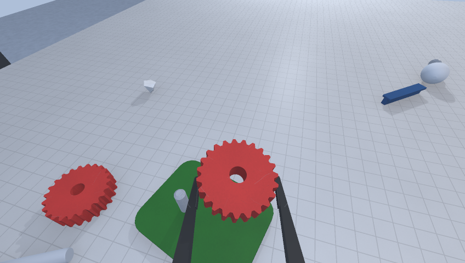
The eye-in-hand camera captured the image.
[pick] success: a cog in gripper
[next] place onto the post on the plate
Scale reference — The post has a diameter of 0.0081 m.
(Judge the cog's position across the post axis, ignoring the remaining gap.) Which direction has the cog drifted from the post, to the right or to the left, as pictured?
It has drifted to the right.
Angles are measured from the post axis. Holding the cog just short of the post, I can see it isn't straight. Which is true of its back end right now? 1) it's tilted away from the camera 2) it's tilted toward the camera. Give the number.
2
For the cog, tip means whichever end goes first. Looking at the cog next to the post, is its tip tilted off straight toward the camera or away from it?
Its tip is tilted off away from the camera.
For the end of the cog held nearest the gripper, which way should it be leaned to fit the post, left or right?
left
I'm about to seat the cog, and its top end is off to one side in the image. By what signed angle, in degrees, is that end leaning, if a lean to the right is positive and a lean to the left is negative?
3°
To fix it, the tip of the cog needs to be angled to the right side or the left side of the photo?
It needs to be angled to the right side.
